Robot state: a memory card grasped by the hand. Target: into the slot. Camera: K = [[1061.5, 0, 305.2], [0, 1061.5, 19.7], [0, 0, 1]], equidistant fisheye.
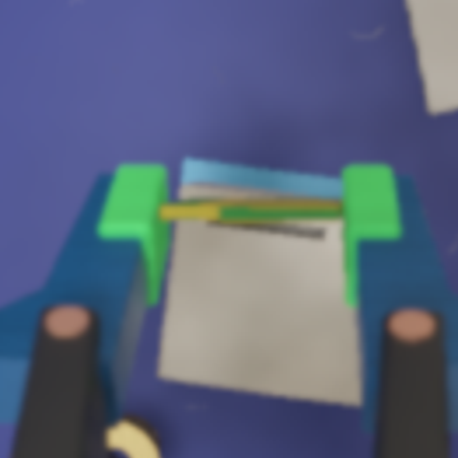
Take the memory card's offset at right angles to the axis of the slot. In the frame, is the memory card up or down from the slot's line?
It's up from the line in the frame.
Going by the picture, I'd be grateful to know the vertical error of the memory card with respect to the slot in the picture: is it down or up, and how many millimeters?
Up, 6.5 mm
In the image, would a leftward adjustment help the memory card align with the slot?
Yes
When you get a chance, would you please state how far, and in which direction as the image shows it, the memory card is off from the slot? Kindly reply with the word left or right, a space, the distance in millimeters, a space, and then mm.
right 3.1 mm
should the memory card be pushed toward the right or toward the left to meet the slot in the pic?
toward the left
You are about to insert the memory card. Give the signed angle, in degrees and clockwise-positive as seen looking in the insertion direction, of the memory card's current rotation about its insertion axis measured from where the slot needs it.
-7°
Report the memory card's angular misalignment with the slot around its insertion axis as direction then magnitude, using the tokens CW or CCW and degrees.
CCW 7
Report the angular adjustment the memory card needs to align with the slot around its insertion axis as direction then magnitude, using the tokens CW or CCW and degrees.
CW 7
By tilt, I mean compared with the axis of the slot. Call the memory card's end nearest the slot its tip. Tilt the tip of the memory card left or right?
Left
